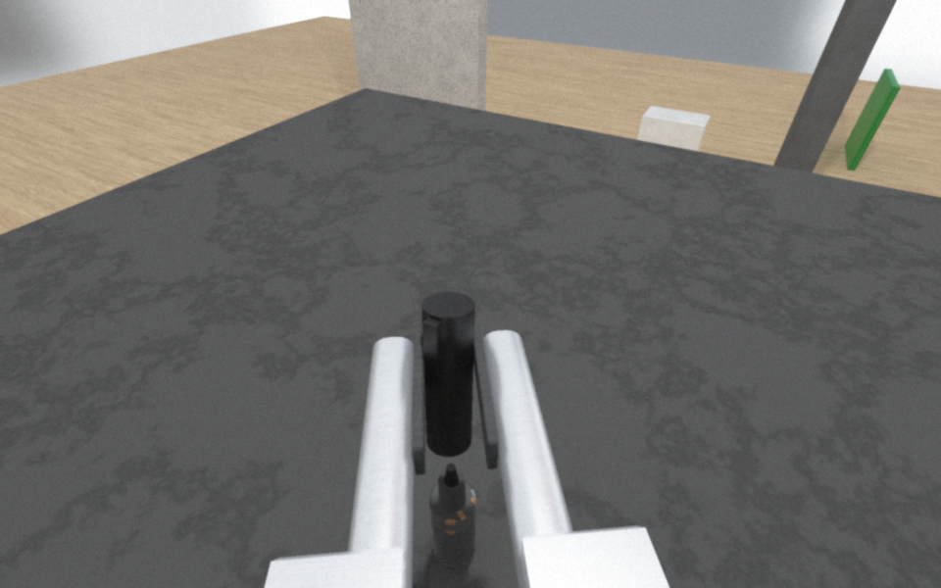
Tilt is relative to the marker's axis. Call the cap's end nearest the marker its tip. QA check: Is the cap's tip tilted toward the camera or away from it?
The tip is tilted 12° toward the camera.
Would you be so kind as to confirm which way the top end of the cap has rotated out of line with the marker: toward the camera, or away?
Away
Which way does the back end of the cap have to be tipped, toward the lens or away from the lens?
Toward the lens
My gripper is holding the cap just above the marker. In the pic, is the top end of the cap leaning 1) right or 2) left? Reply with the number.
1
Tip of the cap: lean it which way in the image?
Right
